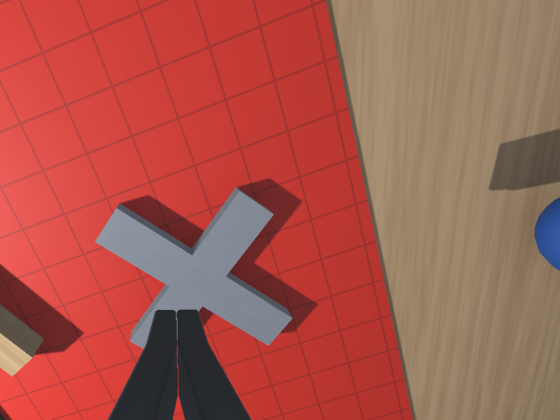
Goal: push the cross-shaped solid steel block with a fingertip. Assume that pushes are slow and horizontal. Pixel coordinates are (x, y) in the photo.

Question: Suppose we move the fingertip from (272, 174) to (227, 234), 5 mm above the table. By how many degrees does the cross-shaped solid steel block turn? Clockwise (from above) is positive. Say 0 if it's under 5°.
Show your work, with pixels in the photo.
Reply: In the photo, it goes mostly down.
The center of mass is at (196, 277).
The push's line passes through the center of mass.
Pushing down, through the center of mass, slides it with almost no turn.
Answer: 0
